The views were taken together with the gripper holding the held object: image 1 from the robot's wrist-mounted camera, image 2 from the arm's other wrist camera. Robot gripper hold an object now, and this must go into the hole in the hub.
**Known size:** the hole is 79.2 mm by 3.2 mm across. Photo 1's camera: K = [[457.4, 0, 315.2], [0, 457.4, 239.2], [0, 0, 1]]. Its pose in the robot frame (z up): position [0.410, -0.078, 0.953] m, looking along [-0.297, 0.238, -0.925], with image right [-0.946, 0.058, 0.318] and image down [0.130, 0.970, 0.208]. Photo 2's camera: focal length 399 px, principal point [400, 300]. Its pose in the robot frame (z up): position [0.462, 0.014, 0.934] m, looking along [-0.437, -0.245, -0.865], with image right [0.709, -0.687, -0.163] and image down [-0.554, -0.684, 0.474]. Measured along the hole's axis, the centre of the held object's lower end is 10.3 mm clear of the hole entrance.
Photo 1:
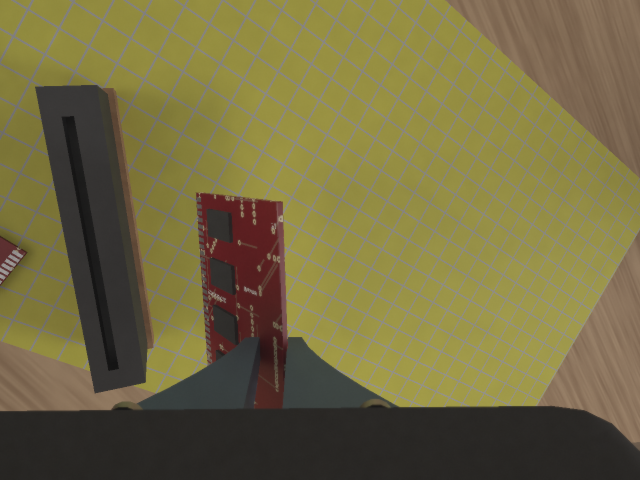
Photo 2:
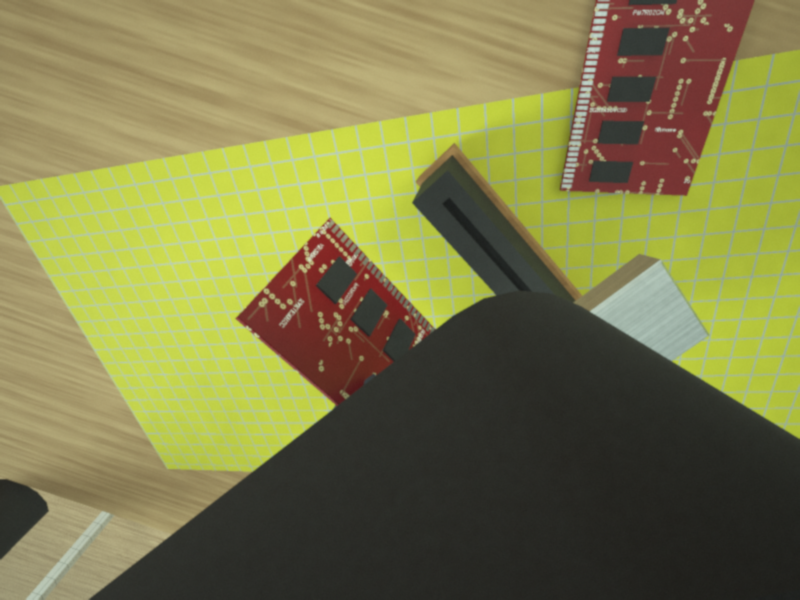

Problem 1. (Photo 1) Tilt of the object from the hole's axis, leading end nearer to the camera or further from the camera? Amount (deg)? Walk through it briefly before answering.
Leading end at [206, 316]
30 mm back along its center line: [251, 346]
If it were straight, that would be at [218, 359]
The difference has a component of 9.6 px nearer to the camera
At about 3.65 px/mm, that's 9.6 / 3.65 = 2.6 mm
Its tail end leans asin(2.6 / 30) = 5° that way, so its leading end points further from the camera
So: Further, 5°

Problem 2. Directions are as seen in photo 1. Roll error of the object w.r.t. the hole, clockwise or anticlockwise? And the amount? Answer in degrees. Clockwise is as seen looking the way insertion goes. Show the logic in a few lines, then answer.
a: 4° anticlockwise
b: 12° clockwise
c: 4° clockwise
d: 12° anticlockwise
Across its leading end, its midline runs from [198, 198] to [213, 425]
Matched to the hole, that would run from [190, 198] to [220, 422]
So it's rolled about 4° clockwise
So: c

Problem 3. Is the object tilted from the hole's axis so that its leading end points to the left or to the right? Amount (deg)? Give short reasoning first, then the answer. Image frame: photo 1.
Leading end at [206, 316]
30 mm back along its center line: [251, 346]
If it were straight, that would be at [218, 359]
The difference has a component of 33.7 px to the right
At about 3.9 px/mm, that's 33.7 / 3.9 = 8.6 mm
Its tail end leans asin(8.6 / 30) = 17° that way, so its leading end points to the left
So: Left, 17°

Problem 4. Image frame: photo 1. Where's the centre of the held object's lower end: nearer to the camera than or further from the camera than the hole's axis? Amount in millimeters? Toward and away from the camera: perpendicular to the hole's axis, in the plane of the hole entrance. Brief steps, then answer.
Photo 1: leading end at [206, 316], hole at [92, 251]
Photo 2: leading end at [408, 302], hole at [520, 285]
Let g be the gap along the axis, d the offset away from photo 1's camera, and s the offset to the right in photo 1
s ≈ 34.0 mm
In photo 1 it looks 3.6 mm out along the axis: 0.26 g + 0.87 d - 0.41 s = 3.6
In photo 2 it looks -2.2 mm out along the axis: 0.45 g - 0.86 d + 0.23 s = -2.2
Solving: g = 10.4 mm, d = 17.1 mm
So: Further, 17.1 mm
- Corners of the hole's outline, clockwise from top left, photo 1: [61, 117], [74, 117], [118, 368], [108, 370]
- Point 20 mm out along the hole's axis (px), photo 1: [82, 269]
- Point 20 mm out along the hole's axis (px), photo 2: [526, 314]
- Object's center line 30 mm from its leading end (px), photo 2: [375, 368]
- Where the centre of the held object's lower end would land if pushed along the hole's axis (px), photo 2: [412, 289]
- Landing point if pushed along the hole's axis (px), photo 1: [203, 305]
